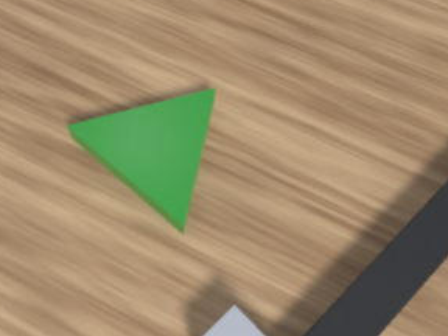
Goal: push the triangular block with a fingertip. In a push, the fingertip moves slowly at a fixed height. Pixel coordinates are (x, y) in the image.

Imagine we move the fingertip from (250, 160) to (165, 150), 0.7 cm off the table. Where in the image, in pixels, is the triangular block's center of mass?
(156, 149)

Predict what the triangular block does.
It slides along with almost no turn.
